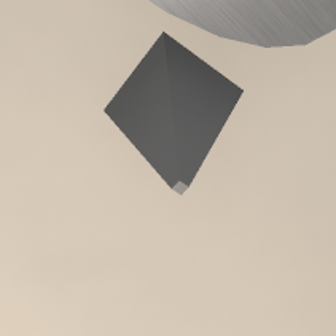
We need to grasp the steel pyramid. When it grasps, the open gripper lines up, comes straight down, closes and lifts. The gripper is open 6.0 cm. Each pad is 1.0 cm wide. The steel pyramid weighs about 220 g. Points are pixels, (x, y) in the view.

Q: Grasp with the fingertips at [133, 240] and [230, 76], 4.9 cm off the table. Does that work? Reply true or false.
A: true
